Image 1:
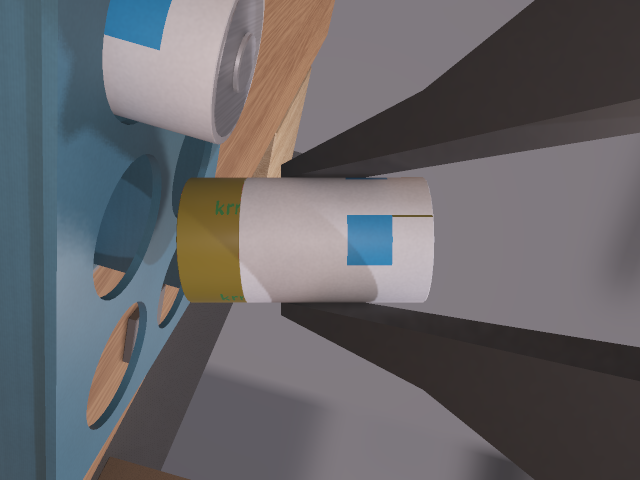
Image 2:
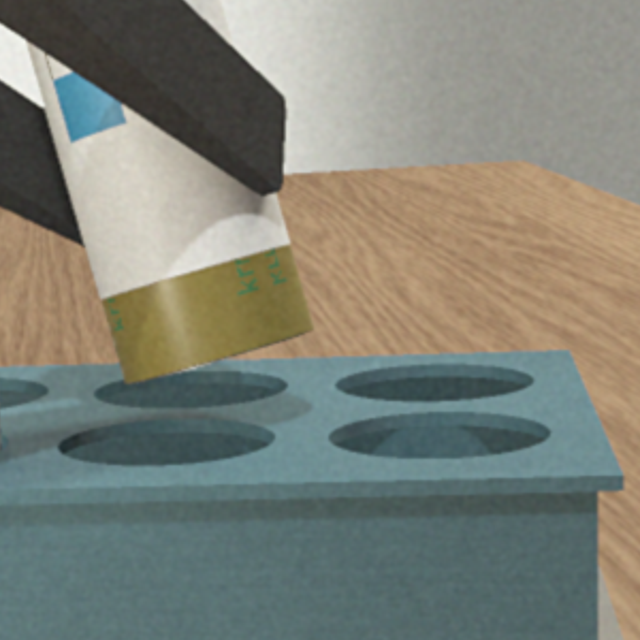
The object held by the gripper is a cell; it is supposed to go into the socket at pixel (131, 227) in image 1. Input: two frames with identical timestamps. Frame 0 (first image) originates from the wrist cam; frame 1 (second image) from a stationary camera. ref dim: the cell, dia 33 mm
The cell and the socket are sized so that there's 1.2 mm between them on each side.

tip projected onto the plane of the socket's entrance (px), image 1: x=153, y=228
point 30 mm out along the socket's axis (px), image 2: x=157, y=257
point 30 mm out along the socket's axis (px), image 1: x=254, y=262
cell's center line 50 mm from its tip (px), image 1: x=380, y=239
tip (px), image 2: x=220, y=358
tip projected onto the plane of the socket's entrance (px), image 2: x=222, y=421
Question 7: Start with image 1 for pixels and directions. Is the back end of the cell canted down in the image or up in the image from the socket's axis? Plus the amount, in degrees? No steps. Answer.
up, 16°
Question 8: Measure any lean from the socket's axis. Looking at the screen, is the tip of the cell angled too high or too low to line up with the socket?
Too low
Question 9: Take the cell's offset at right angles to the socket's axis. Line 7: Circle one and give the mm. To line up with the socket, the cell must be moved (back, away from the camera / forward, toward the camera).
Forward, toward the camera, 16.7 mm
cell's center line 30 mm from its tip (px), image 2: x=170, y=185
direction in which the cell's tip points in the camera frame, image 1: [-1.00, 0.00, 0.01]
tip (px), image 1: x=192, y=239
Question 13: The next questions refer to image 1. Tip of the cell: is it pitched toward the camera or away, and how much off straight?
Away, 2°
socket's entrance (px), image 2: x=166, y=441
